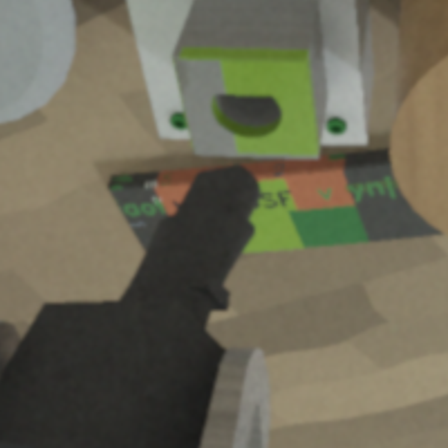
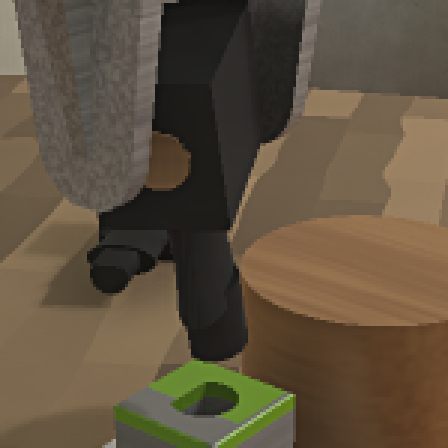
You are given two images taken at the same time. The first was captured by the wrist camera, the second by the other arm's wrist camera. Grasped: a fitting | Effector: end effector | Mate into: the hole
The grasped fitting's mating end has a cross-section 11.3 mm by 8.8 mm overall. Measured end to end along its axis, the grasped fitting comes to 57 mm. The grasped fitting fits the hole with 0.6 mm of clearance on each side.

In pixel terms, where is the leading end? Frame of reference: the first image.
(230, 180)
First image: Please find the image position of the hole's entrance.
(246, 111)
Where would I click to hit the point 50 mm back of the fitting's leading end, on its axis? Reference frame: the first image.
(94, 440)
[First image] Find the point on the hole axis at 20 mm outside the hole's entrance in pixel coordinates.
(224, 196)
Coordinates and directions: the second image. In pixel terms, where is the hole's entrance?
(204, 399)
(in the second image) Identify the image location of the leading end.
(216, 342)
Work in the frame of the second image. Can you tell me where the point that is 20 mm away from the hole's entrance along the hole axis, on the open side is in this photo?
(202, 297)
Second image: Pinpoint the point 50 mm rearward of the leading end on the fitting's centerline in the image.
(175, 82)
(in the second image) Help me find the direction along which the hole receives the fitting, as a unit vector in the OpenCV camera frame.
[-0.02, 0.86, 0.51]
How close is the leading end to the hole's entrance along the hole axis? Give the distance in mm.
12.9 mm
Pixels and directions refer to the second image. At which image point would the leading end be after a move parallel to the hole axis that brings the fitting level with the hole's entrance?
(217, 407)
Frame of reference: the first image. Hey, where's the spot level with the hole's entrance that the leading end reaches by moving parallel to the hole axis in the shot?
(243, 127)
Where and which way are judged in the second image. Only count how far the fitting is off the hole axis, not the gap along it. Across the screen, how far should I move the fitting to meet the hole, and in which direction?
2.2 mm to the left
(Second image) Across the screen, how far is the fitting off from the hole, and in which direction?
2.2 mm to the right
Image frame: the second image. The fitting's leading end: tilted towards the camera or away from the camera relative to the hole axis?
away
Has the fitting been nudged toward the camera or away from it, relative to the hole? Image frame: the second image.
Toward it
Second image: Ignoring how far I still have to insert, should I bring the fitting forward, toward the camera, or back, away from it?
I should bring it back.
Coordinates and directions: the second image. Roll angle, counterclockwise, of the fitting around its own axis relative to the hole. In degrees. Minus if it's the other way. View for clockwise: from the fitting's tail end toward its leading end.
+27
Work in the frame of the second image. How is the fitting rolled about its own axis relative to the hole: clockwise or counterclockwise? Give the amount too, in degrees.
counterclockwise, 27 degrees
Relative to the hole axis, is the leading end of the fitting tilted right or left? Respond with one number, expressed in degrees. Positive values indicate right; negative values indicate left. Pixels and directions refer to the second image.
+7
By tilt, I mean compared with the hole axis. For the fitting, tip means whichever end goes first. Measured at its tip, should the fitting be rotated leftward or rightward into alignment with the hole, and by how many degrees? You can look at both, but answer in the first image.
Leftward, 11°
